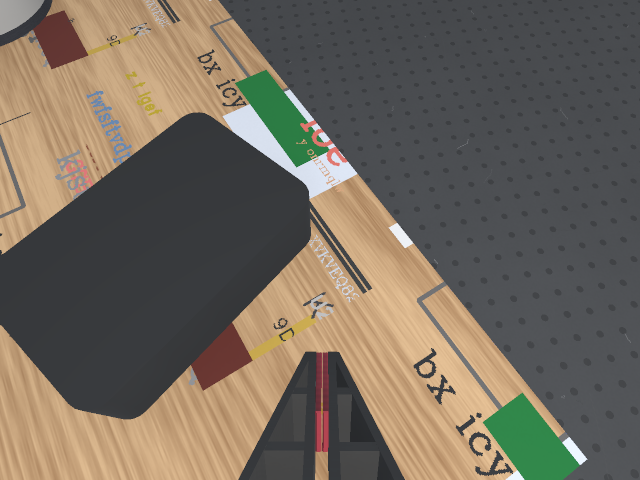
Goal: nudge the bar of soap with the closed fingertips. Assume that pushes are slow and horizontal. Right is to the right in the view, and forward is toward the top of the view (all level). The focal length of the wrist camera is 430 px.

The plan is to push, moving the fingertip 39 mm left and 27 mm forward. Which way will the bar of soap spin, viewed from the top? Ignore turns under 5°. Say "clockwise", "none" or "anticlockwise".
none

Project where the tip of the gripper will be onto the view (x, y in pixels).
(201, 286)
